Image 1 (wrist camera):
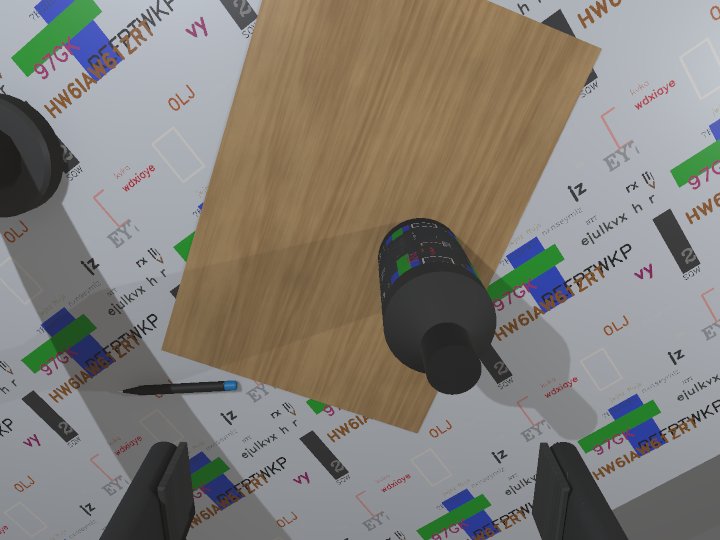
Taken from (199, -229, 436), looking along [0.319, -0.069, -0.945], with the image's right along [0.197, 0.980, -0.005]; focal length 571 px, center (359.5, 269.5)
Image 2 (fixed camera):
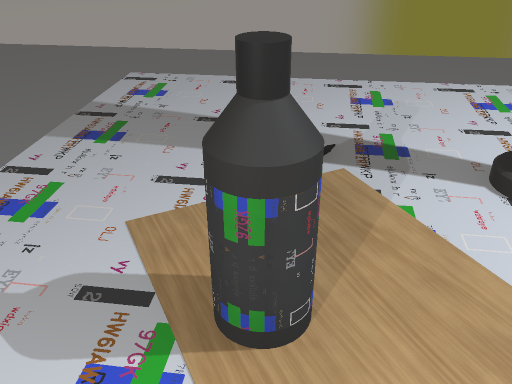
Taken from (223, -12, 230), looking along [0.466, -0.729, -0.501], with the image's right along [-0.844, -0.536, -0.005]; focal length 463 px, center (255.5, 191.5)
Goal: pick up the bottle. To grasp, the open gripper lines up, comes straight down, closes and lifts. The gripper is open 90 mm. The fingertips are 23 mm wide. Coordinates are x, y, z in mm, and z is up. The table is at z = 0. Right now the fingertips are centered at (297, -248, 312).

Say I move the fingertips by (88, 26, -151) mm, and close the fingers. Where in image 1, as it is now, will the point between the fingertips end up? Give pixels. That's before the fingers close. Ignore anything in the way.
(439, 417)

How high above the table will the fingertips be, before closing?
162 mm

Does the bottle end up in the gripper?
No

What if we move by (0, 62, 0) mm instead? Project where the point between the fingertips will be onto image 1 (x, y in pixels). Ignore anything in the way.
(601, 439)

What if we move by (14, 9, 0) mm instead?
(405, 515)
